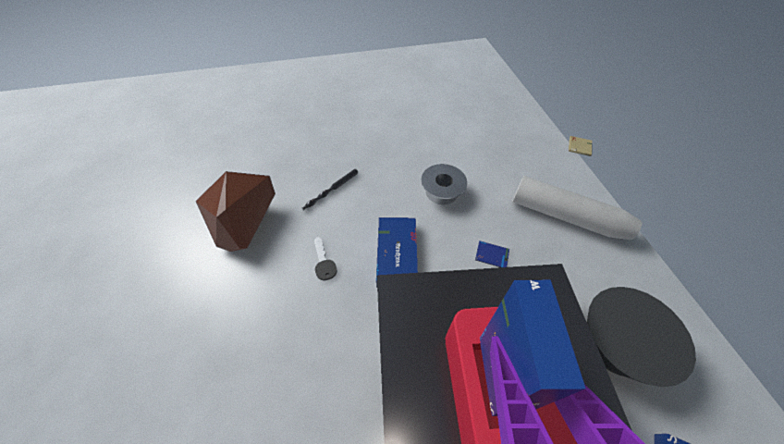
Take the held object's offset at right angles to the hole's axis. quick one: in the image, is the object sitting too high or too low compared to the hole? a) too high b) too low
a
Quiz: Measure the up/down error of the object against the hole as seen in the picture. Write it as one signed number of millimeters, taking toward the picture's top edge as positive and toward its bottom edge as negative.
+3 mm
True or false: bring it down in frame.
True
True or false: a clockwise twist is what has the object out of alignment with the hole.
True
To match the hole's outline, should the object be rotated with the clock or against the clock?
against
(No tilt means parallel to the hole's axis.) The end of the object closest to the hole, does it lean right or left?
It leans right.
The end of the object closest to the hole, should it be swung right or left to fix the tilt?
It should be swung left.
